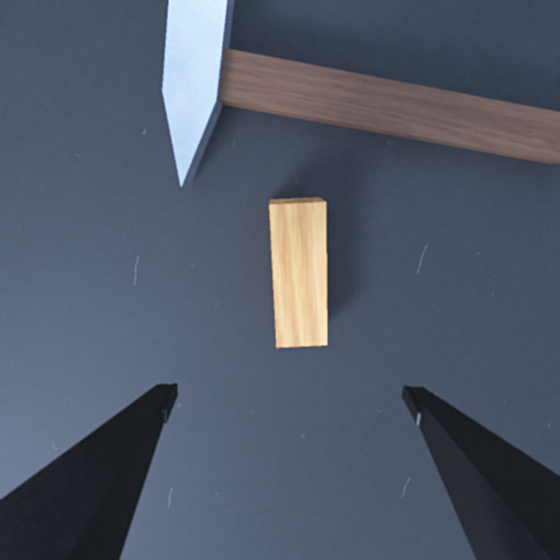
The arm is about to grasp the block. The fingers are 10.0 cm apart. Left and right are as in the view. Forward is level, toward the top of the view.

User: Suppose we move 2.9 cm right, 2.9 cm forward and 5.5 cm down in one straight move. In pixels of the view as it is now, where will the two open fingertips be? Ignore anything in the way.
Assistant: (249, 287) and (426, 290)

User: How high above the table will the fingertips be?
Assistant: 3.0 cm

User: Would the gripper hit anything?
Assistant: No.
